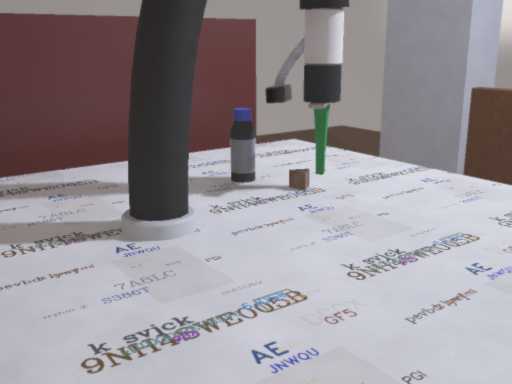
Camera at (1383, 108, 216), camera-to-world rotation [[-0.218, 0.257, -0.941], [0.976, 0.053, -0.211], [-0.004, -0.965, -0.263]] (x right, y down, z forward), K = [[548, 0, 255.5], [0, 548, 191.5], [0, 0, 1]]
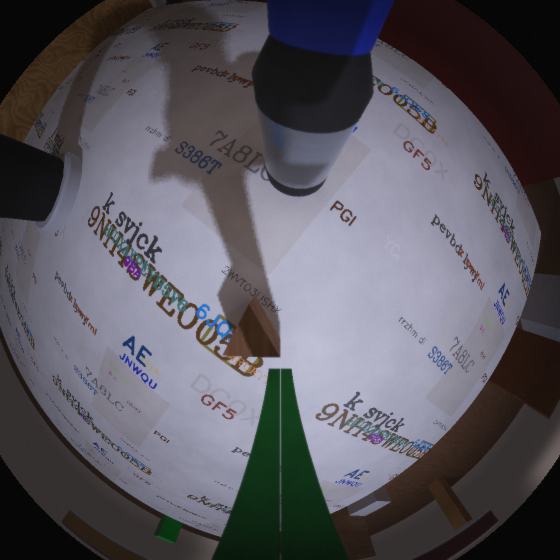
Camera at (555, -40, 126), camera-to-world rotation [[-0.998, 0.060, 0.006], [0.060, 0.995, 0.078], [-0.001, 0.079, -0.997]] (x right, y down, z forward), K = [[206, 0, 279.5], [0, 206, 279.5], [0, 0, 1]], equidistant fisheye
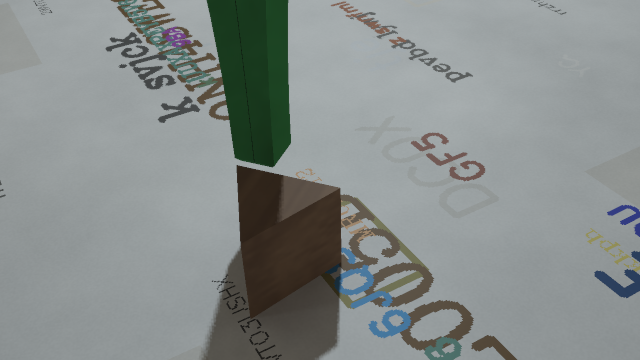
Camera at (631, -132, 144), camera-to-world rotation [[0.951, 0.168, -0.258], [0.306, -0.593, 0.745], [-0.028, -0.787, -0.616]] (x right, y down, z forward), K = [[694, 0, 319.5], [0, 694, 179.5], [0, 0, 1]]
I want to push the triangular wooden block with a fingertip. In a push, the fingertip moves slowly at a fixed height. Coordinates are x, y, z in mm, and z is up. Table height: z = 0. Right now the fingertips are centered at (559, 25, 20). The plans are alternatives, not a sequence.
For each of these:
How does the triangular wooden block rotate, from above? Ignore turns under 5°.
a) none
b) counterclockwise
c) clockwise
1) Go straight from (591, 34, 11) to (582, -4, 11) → c
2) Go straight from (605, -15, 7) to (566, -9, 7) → c
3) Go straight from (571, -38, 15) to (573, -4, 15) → a
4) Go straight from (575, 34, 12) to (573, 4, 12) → a
